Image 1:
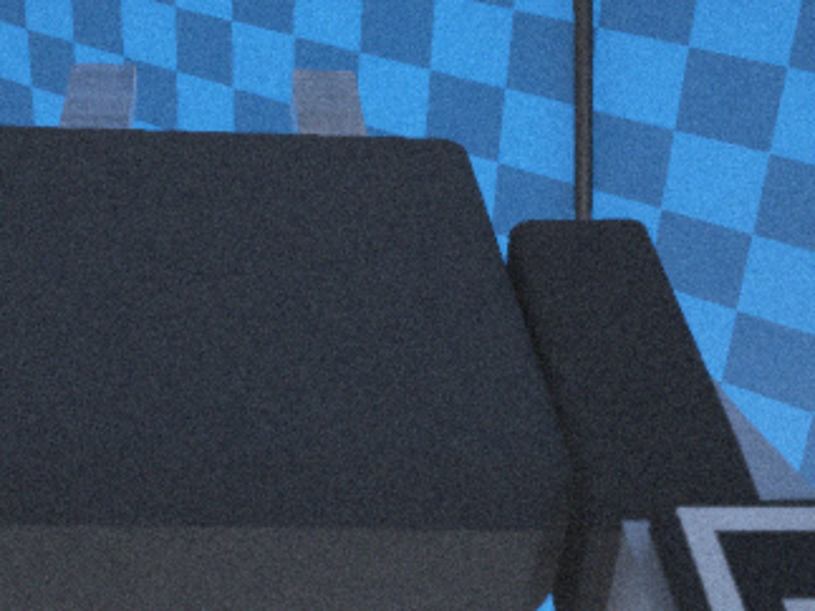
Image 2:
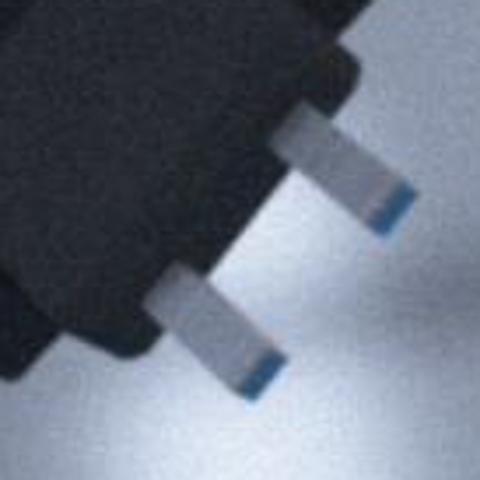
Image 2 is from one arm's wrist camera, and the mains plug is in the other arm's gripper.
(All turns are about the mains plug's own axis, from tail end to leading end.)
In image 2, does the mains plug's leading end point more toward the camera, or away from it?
toward

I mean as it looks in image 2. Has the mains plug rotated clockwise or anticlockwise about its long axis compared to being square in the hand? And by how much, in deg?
anticlockwise, 4.5 degrees
